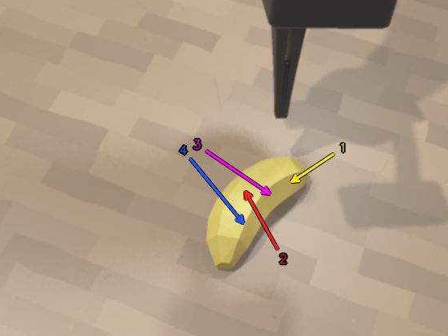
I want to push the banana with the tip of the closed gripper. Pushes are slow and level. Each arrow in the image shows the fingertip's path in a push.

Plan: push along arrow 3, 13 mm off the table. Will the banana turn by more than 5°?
Yes.
